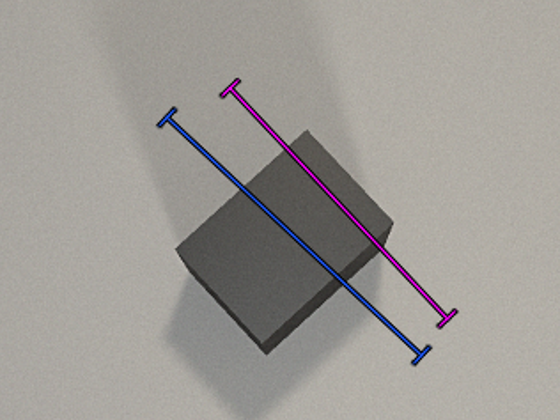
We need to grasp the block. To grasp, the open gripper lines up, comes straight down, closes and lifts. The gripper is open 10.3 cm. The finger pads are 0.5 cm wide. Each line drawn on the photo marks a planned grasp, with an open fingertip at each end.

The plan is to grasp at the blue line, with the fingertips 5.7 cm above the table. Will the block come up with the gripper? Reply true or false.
false
